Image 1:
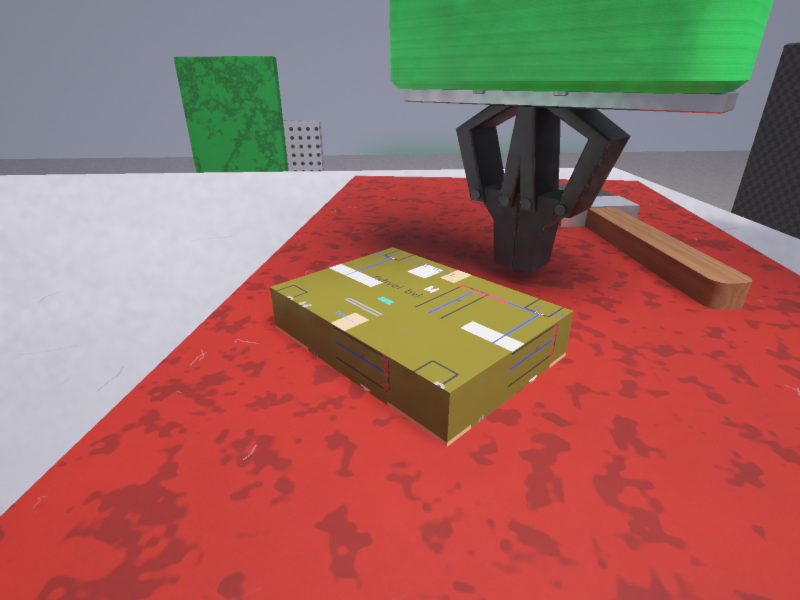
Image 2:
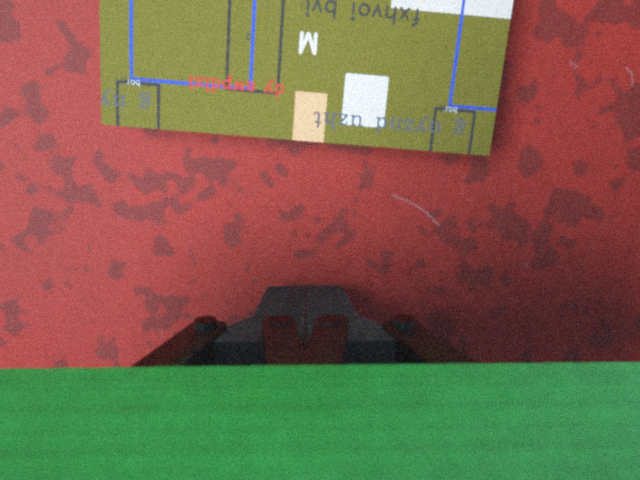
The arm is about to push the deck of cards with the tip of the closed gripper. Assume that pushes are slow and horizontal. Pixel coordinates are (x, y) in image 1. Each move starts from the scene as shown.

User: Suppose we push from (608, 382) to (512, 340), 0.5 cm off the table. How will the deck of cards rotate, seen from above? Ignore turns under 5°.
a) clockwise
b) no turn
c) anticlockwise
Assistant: c

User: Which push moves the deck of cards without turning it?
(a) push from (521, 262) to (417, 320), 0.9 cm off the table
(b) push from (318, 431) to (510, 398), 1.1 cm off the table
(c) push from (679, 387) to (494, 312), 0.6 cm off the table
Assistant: (a)

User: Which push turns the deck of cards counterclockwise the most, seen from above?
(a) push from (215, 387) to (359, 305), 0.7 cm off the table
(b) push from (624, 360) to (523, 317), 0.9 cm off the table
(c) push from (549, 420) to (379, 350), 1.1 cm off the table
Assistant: (b)

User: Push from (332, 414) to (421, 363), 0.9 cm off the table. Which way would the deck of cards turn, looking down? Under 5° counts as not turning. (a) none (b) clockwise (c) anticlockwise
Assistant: c
